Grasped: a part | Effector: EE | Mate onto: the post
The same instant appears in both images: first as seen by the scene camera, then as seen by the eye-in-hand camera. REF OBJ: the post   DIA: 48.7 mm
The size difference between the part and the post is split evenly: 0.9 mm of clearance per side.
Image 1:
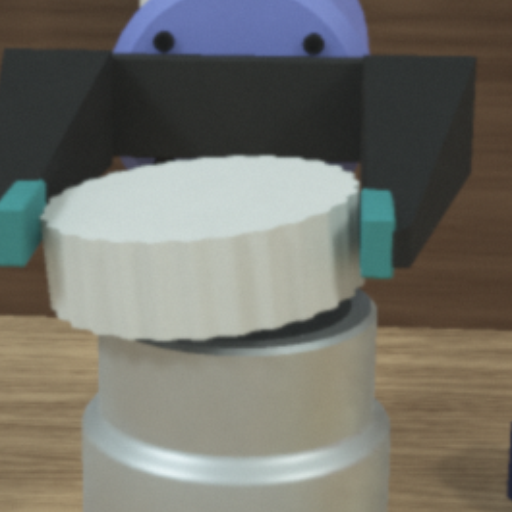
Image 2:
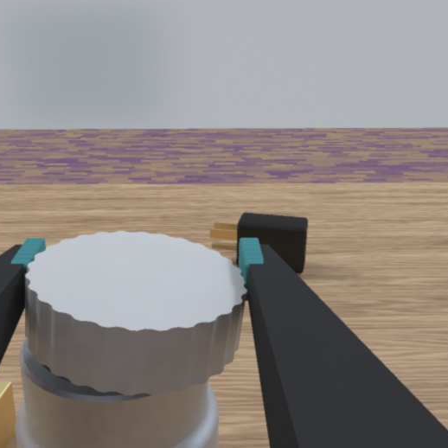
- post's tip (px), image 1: (236, 301)
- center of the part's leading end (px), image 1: (207, 284)
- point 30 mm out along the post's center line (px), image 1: (238, 133)
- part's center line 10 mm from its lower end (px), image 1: (202, 230)
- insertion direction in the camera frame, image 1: [0.00, 0.97, 0.26]
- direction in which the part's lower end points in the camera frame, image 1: [0.10, 0.96, 0.25]
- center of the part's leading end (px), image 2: (134, 328)
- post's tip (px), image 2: (115, 339)
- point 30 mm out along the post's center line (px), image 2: (109, 233)
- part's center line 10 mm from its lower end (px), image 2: (136, 294)
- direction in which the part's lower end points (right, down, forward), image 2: [-0.10, 0.94, 0.34]
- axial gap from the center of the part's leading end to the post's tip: 2.9 mm
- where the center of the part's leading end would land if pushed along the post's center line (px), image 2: (134, 338)
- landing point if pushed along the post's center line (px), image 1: (207, 300)

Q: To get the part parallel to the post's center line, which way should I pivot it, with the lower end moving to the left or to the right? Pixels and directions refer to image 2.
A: right

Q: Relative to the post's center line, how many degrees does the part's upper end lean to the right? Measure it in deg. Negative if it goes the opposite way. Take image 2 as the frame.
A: 6
